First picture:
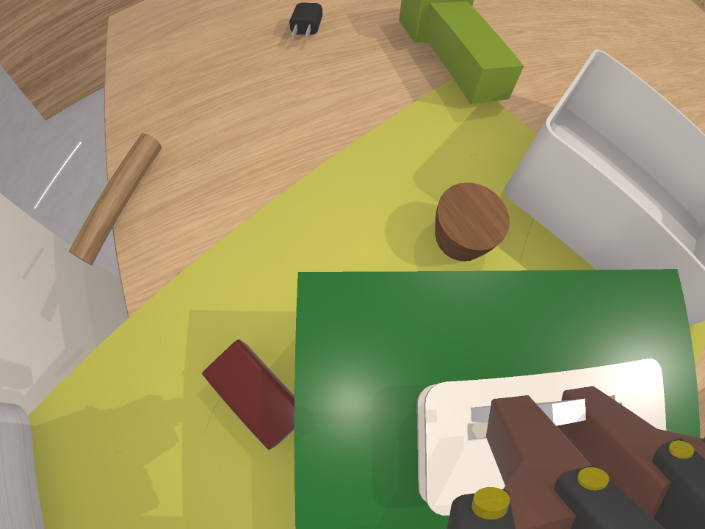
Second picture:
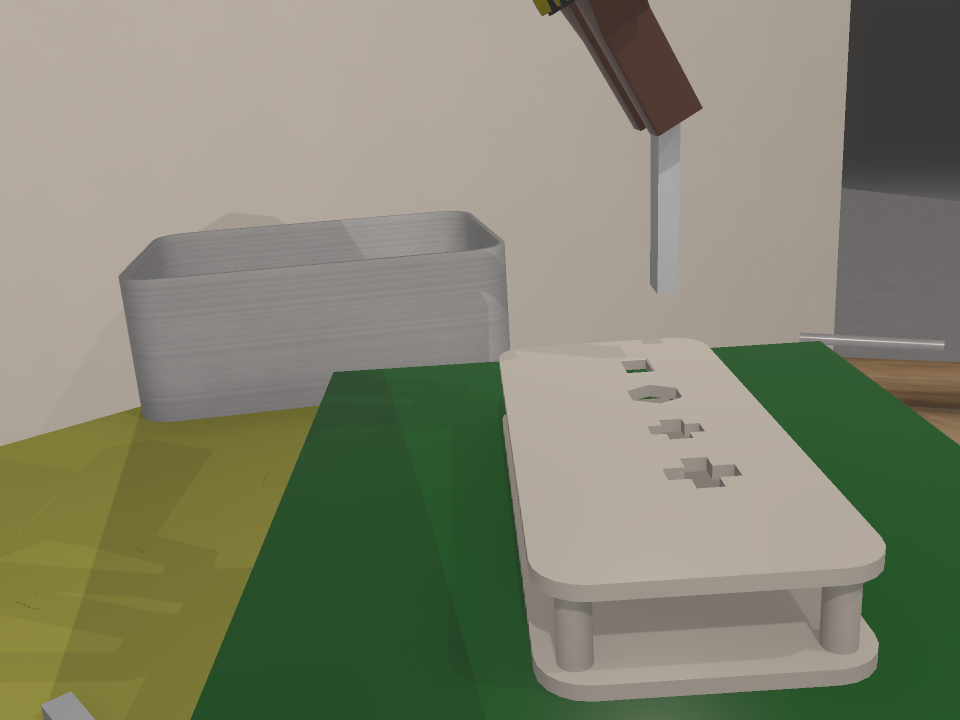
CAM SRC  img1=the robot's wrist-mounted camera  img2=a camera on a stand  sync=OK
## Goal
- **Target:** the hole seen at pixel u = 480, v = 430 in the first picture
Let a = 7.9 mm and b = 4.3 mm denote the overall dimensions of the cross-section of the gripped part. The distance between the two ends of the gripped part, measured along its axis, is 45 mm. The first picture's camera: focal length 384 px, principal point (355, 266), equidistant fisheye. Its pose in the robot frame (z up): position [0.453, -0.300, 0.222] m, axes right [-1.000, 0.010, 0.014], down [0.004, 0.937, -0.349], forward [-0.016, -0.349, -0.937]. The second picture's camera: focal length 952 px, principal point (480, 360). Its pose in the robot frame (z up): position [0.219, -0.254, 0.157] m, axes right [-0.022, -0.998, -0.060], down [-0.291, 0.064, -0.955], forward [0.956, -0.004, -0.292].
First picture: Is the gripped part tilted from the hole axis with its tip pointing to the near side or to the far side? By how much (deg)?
near side, 2.4°
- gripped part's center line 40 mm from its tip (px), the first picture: (555, 412)
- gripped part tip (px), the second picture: (663, 288)
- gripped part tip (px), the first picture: (483, 413)
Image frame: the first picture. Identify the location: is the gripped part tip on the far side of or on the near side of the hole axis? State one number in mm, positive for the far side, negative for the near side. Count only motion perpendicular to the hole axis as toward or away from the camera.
-5.4
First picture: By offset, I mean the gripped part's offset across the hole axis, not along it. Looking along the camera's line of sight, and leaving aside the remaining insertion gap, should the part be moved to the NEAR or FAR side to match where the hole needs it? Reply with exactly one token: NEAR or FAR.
FAR
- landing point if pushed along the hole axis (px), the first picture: (468, 412)
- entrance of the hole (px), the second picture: (637, 365)
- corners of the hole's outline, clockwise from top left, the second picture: (620, 359), (645, 358), (653, 370), (627, 372)
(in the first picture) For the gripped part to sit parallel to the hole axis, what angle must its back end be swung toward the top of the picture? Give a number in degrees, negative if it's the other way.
-0.6
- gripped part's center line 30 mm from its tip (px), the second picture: (665, 143)
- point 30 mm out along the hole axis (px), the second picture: (635, 223)
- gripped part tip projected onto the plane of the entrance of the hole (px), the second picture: (664, 357)
